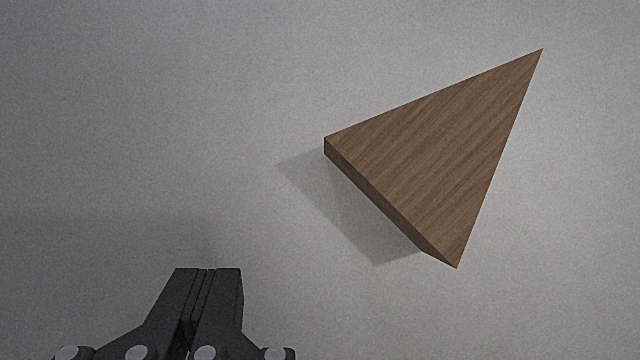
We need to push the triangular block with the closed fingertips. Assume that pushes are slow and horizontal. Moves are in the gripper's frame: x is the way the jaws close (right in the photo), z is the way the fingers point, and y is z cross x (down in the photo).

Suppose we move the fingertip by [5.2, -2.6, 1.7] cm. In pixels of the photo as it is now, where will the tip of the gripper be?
[390, 178]

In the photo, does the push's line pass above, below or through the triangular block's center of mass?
Through it

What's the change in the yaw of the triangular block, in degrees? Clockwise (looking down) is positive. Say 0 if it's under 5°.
0

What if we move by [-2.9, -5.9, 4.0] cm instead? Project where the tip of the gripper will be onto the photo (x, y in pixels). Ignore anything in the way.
[120, 43]
